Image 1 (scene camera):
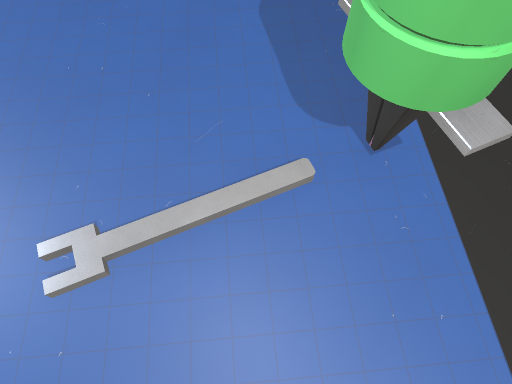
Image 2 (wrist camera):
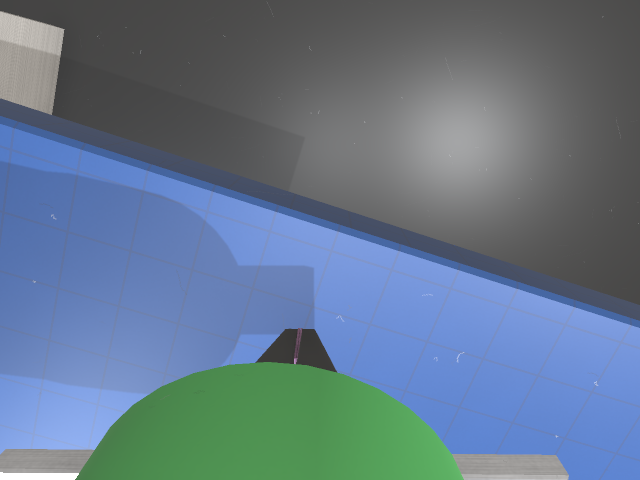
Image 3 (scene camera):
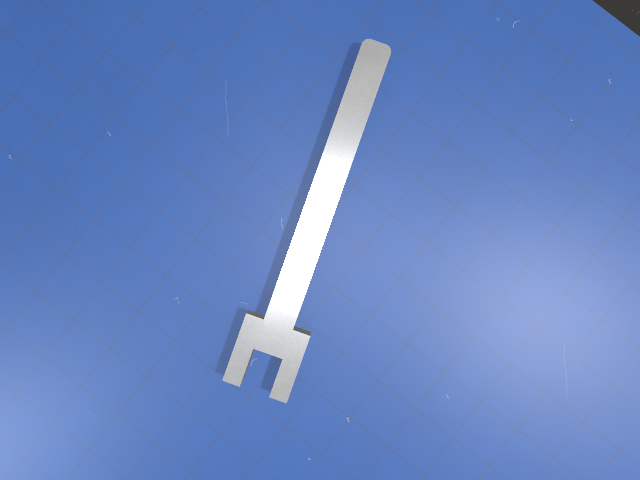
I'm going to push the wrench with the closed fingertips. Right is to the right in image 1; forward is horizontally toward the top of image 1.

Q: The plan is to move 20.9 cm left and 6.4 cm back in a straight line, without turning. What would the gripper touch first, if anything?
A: The wrench
